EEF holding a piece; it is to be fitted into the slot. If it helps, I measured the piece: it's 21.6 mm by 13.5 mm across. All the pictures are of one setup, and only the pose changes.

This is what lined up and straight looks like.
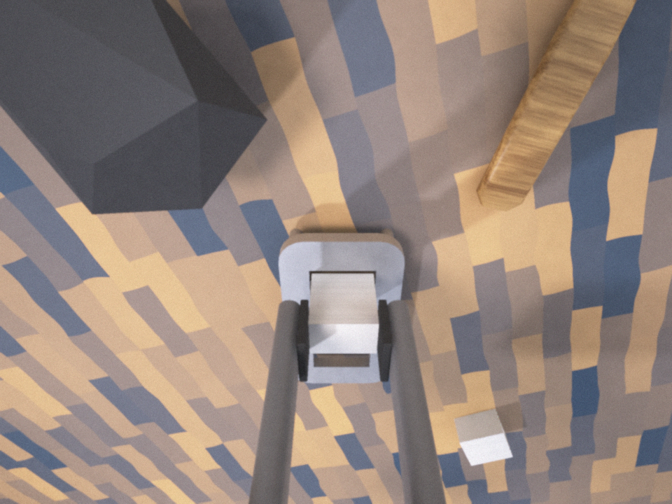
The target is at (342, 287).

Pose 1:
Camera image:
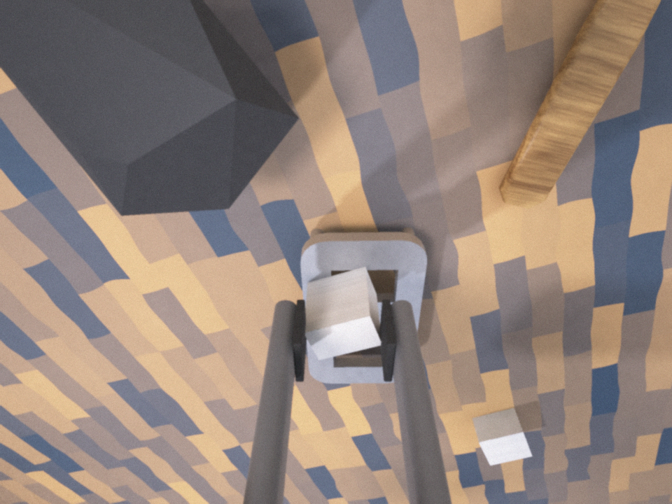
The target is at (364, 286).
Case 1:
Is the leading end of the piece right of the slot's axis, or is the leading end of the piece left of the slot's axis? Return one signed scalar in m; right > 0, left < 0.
-0.0079
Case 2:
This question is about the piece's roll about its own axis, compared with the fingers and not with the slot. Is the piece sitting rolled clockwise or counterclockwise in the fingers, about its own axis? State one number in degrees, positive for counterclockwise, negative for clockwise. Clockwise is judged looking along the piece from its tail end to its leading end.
20
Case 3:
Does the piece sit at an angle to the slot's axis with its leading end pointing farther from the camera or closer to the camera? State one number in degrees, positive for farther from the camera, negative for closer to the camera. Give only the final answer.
0
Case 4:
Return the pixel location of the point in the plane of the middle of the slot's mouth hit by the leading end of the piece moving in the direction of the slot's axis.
(342, 288)
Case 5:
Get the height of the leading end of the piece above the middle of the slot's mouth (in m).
0.0002 m

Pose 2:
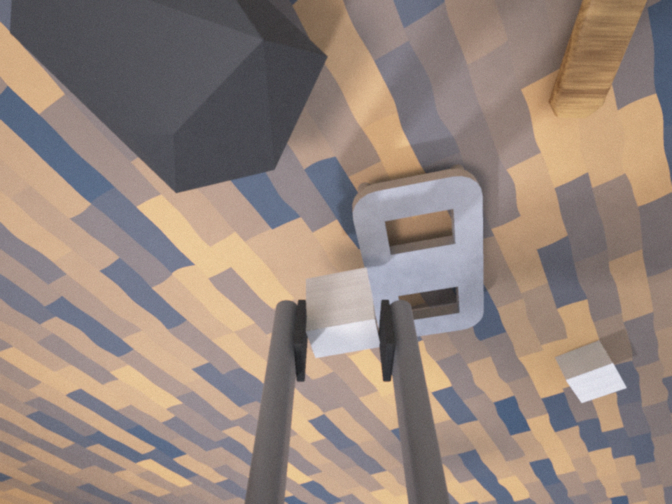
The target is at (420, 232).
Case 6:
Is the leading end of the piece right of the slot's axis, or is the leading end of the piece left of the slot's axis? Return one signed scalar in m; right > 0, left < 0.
-0.0310
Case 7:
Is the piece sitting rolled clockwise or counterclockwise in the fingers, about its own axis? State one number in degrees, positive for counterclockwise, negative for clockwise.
12
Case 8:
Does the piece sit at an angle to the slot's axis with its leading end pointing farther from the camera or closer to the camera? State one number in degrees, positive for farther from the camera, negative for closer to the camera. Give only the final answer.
0
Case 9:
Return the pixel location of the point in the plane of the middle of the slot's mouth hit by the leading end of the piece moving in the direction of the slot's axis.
(339, 269)
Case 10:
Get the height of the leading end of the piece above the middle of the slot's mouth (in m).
0.0095 m
